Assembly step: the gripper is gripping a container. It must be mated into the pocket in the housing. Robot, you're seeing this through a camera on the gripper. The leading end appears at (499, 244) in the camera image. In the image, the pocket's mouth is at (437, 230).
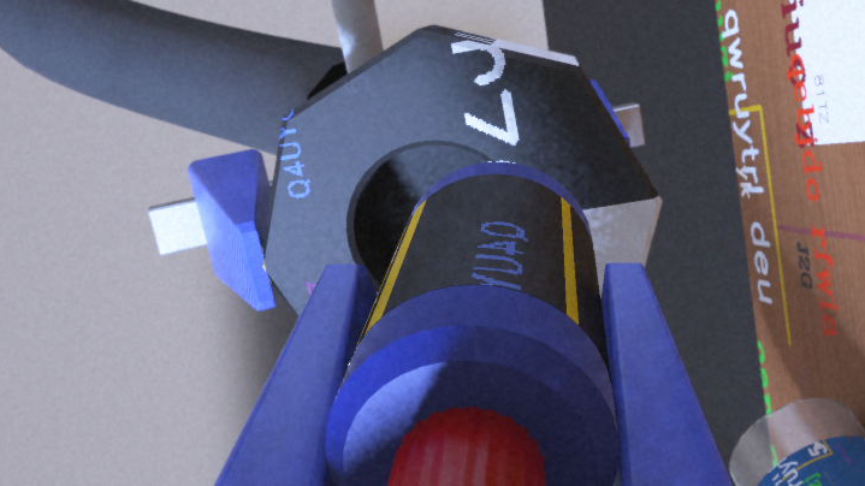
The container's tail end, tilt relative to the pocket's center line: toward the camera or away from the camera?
Away
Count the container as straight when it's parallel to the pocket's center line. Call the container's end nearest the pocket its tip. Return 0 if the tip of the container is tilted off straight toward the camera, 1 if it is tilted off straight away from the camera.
0
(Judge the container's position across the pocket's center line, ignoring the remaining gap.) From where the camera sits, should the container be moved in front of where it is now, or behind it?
behind
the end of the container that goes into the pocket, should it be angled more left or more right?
right
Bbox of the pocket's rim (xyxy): [352, 146, 522, 310]
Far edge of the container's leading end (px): (476, 309)
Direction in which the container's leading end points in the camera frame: [0.01, -0.32, 0.95]
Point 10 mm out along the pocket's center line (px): (429, 246)
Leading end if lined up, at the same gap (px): (398, 315)
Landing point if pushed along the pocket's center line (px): (511, 177)
